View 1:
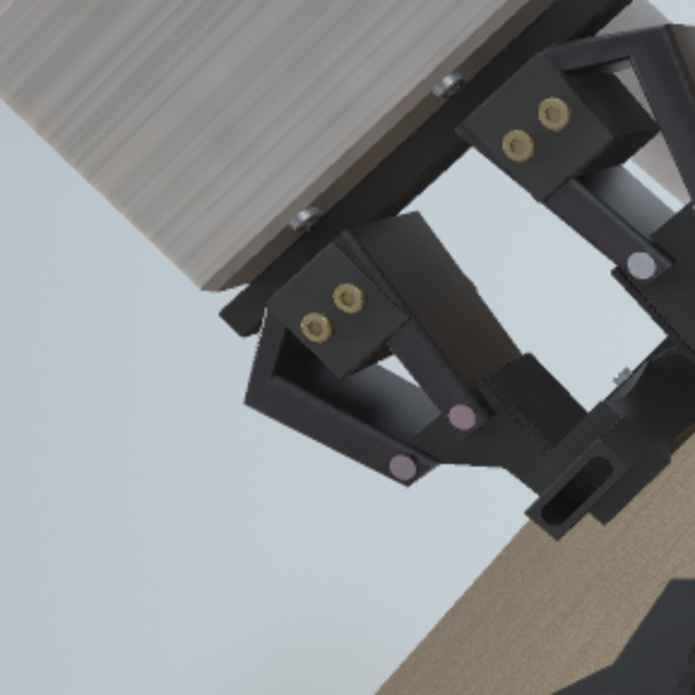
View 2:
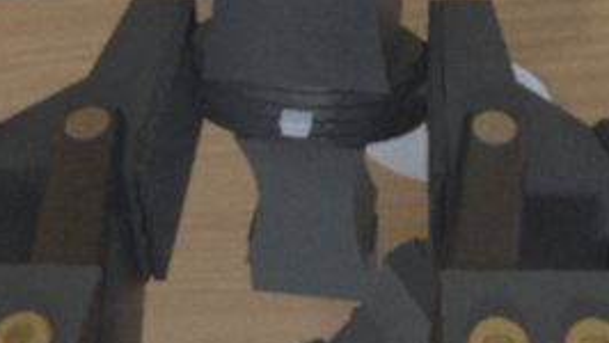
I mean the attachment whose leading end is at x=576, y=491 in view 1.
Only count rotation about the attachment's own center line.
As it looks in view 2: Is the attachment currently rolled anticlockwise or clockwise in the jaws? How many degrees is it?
5° clockwise
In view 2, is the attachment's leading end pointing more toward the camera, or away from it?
away
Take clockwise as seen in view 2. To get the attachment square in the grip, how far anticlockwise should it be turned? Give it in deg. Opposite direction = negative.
5
